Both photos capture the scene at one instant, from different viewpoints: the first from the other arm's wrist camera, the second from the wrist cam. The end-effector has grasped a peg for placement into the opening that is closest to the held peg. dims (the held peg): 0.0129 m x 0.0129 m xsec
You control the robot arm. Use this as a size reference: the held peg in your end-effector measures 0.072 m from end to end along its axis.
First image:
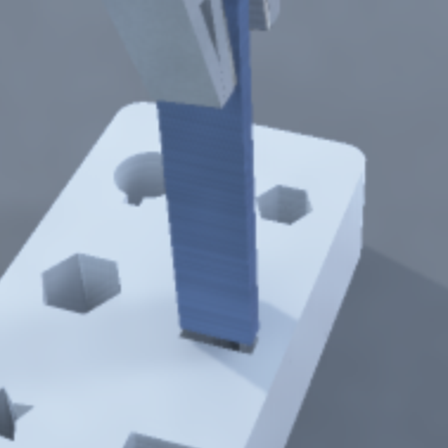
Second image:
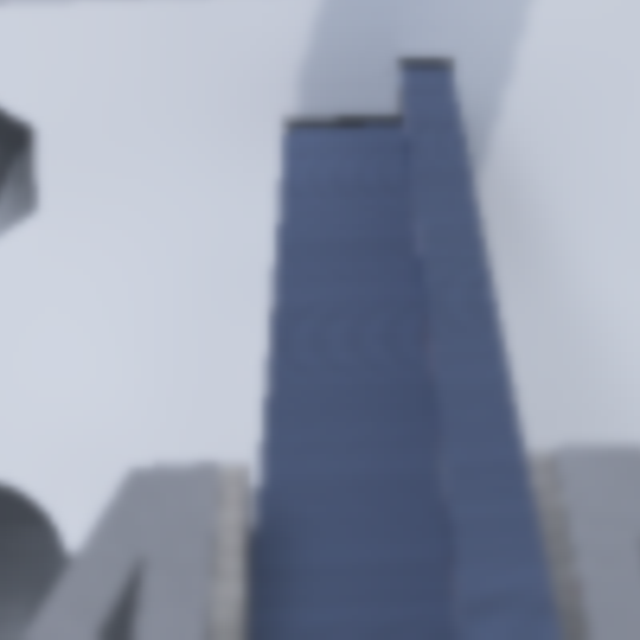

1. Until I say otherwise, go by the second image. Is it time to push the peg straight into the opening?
Yes. It's lined up and straight, so push it straight in.
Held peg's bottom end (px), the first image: (228, 309)
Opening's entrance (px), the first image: (228, 318)
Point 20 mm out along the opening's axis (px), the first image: (223, 236)
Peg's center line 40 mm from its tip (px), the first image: (218, 130)
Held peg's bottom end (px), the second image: (371, 163)
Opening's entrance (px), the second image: (371, 154)
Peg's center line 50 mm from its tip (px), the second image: (391, 536)
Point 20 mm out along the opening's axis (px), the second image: (377, 264)
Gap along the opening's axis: 2.1 mm
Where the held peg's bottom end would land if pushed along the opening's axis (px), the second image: (370, 152)
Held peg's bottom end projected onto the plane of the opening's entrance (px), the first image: (229, 318)
